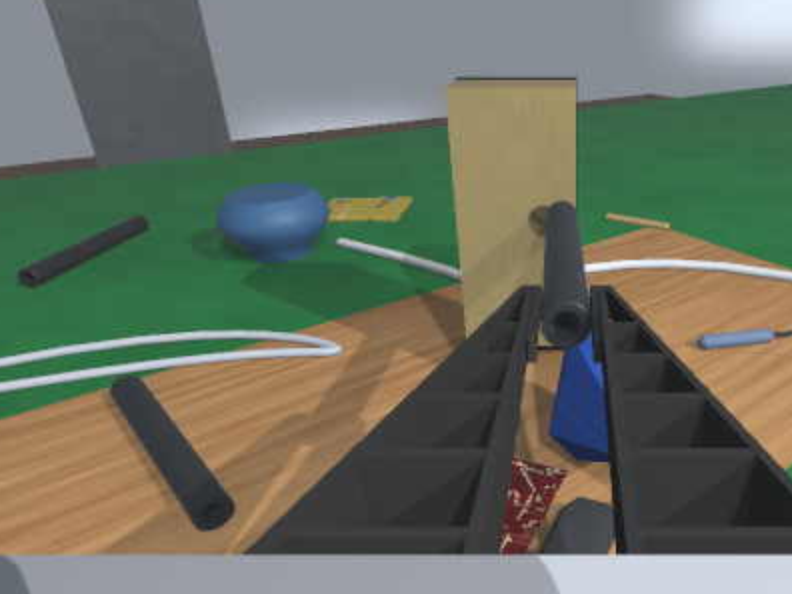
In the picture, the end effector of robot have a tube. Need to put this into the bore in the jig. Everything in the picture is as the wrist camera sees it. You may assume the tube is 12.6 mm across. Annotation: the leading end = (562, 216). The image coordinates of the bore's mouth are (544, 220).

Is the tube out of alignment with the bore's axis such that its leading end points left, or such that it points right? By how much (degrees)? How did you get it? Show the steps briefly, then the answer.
Leading end at (562, 216)
50 mm back along its center line: (563, 255)
If it were straight, that would be at (559, 263)
The difference has a component of 3.7 px right
At about 3.07 px/mm, that's 3.7 / 3.07 = 1.2 mm
Its tail end leans asin(1.2 / 50) = 1° that way, so its leading end points left
=> Left, 1 deg
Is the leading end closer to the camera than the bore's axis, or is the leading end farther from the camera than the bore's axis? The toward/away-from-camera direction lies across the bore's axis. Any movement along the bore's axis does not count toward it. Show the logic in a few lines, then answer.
Leading end at (562, 216), bore at (544, 220)
Gap along the axis ≈ 6.3 mm
Pushed straight in, it lands at (562, 211)
Its miss has a component of 11.0 px closer to the camera
Scale that way ≈ 2.36 px/mm
Offset = 11.0 / 2.36 = 4.7 mm
=> Closer
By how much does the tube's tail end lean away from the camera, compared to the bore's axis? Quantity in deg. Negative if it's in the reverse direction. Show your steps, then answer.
If it were straight, the tube would be seen about 18° from end-on
It's seen about 15° from end-on
Its tail end leans 18 - 15 = 3° closer to the camera, so its leading end points farther from the camera
=> -3
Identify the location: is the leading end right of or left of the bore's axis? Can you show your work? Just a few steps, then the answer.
Leading end at (562, 216), bore at (544, 220)
Gap along the axis ≈ 6.3 mm
Pushed straight in, it lands at (562, 211)
Its miss has a component of 17.2 px right
Scale that way ≈ 2.46 px/mm
Offset = 17.2 / 2.46 = 7.0 mm
=> Right
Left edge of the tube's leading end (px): (546, 214)
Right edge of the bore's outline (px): (559, 222)
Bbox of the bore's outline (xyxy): [528, 205, 559, 235]
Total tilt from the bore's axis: 3 deg
